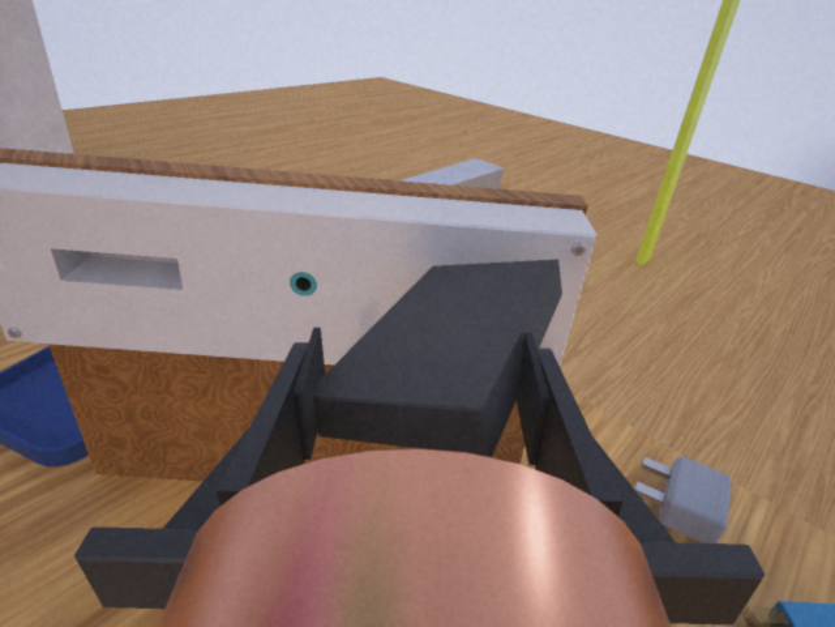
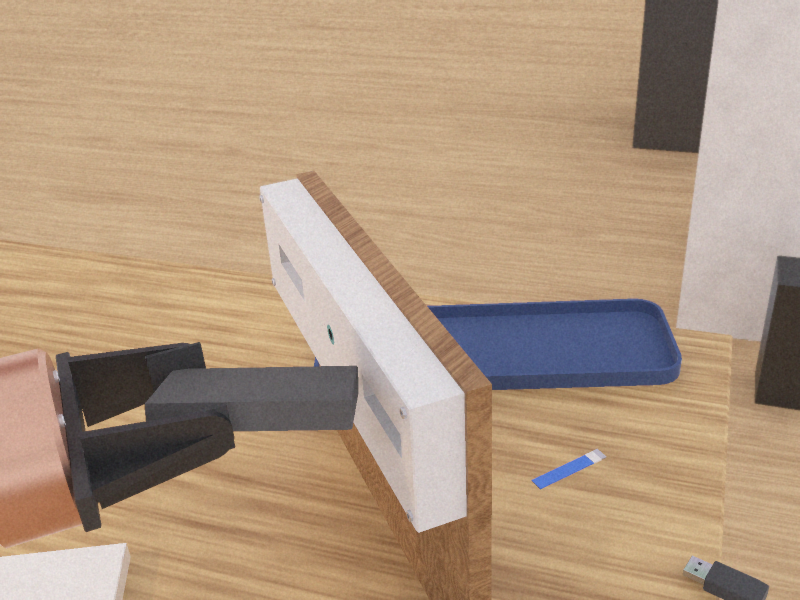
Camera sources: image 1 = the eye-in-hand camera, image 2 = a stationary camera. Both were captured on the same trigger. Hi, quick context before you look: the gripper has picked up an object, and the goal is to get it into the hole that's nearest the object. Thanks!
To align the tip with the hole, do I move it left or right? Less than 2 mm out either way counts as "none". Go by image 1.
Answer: left
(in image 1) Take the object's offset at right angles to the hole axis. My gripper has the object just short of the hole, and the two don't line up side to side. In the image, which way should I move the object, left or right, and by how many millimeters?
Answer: Left, 4.7 mm
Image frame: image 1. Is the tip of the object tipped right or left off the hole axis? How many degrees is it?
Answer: 21 deg right
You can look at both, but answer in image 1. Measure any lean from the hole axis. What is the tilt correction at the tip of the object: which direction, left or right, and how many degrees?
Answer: Left, 21°
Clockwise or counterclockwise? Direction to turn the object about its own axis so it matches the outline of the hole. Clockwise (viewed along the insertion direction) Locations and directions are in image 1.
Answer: clockwise
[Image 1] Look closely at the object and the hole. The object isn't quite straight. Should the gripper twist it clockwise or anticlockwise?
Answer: clockwise
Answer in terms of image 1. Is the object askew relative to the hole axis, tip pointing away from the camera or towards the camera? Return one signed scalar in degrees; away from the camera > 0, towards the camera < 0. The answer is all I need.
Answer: +9
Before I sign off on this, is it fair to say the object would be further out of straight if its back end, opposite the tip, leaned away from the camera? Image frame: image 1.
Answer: No
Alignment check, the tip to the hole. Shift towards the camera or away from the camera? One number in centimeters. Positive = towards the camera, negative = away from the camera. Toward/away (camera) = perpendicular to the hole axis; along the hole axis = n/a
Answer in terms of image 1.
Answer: -1.35
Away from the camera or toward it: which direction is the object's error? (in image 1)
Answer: Toward the camera.
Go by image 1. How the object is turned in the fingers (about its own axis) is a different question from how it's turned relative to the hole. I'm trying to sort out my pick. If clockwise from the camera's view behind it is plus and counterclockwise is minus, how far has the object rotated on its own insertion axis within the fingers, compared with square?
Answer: -14°
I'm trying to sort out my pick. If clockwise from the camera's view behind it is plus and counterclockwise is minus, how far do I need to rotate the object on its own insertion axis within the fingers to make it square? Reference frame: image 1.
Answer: 14°
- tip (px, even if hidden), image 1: (495, 278)
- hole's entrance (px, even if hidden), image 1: (485, 298)
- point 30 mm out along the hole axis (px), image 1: (493, 345)
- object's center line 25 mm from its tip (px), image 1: (472, 311)
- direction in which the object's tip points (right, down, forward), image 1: [0.40, -0.45, 0.80]
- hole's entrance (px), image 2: (381, 415)
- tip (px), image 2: (355, 395)
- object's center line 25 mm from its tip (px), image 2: (295, 396)
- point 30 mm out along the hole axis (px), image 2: (314, 435)
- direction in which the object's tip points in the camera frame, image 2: [1.00, -0.02, -0.02]
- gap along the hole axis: 1.08 cm
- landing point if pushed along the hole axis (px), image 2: (379, 388)
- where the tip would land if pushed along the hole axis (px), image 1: (492, 264)
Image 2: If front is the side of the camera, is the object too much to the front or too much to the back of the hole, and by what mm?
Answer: Too much to the front, 9.5 mm.
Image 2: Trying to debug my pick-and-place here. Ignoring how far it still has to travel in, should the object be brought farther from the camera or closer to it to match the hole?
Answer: Farther
